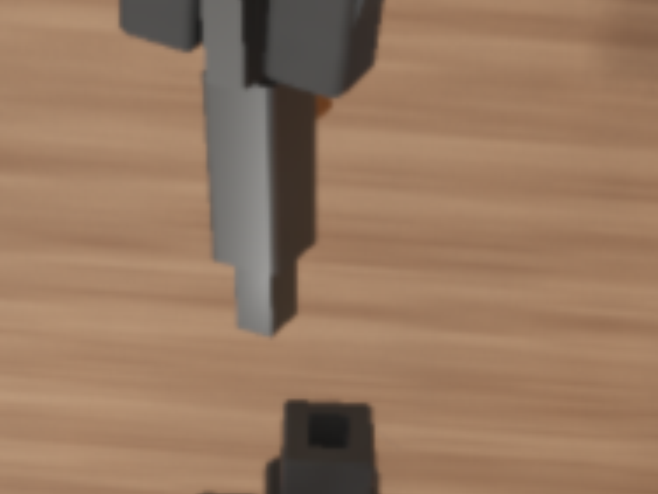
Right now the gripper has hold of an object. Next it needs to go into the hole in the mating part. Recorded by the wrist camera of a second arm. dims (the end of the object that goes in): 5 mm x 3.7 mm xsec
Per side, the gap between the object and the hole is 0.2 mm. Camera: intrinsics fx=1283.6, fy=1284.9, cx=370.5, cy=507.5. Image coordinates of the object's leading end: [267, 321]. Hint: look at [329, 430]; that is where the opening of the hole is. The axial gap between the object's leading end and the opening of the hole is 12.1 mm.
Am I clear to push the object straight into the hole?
No. Tilt the object's tail end 4 degrees right and 3 degrees closer to the camera, pivoting on its leading end. Roll it 28 degrees counterclockwise, as seen from its tail end. Shift the object 6 mm right. Then guide it straight in.

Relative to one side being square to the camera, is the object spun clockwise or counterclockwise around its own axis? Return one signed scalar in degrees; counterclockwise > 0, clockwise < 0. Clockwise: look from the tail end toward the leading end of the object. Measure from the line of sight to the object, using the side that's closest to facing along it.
-30
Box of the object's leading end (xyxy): [236, 304, 298, 338]
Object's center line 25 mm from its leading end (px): [259, 43]
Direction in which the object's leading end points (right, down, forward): [-0.02, 0.78, 0.62]
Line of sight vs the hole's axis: 52 degrees
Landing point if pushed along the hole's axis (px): [262, 426]
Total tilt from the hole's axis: 5 degrees
